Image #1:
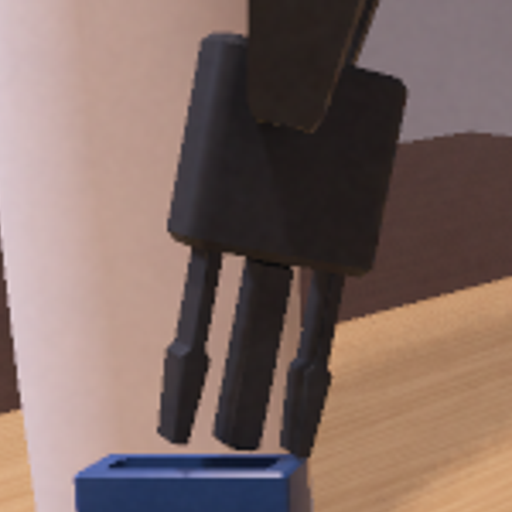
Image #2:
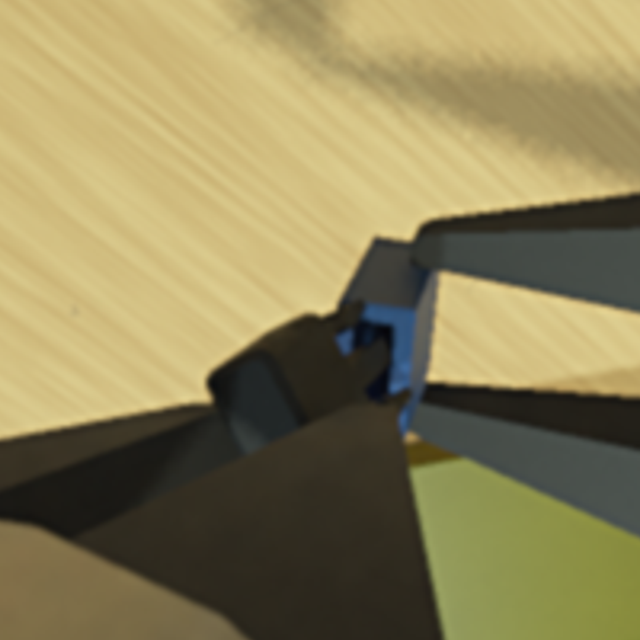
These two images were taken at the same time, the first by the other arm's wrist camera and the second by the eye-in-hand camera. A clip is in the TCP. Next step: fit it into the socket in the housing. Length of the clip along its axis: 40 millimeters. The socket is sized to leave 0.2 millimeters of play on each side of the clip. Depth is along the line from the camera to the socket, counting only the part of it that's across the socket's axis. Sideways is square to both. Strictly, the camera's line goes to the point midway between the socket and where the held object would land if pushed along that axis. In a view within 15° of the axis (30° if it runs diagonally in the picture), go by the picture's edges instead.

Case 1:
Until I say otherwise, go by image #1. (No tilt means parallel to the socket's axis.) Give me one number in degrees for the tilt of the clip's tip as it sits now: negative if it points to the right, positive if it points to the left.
+13°
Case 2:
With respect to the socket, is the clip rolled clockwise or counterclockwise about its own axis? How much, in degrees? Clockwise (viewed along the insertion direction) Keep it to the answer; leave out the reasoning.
35° counterclockwise
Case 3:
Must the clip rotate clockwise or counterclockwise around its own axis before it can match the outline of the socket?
clockwise
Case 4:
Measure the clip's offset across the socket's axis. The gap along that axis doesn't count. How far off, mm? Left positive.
-4.1 mm
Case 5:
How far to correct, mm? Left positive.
4.1 mm
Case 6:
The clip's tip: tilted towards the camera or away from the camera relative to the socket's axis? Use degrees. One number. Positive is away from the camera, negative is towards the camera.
0
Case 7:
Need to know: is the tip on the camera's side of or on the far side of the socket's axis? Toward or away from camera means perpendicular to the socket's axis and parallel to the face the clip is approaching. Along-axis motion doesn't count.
camera's side
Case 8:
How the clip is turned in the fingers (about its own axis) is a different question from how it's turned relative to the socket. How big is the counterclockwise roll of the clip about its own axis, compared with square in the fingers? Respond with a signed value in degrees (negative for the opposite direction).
26
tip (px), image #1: (234, 445)
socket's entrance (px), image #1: (194, 463)
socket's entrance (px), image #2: (369, 377)
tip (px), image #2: (370, 355)
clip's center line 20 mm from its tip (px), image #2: (329, 395)
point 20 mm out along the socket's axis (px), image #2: (336, 452)
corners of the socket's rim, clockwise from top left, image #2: (352, 318), (396, 324), (386, 434), (343, 428)
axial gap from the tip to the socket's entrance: 1.9 mm
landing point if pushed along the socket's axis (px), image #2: (373, 349)
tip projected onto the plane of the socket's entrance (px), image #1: (235, 463)
